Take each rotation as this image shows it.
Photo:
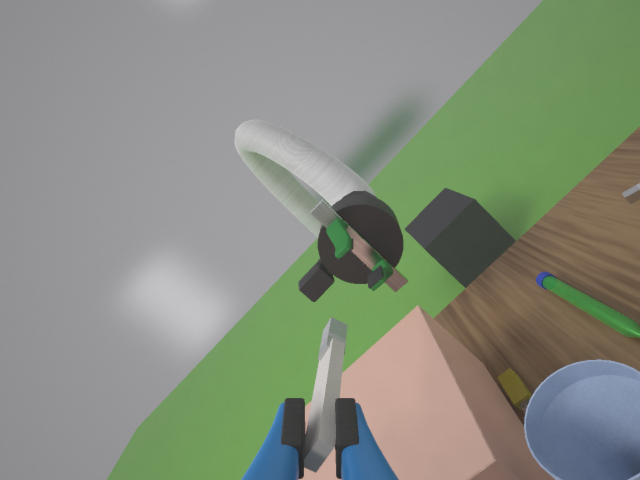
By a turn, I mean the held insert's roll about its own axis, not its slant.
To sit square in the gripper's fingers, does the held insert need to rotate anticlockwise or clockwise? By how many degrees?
anticlockwise, 26°
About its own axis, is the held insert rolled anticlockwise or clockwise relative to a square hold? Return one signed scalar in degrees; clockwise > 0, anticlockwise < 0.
+26
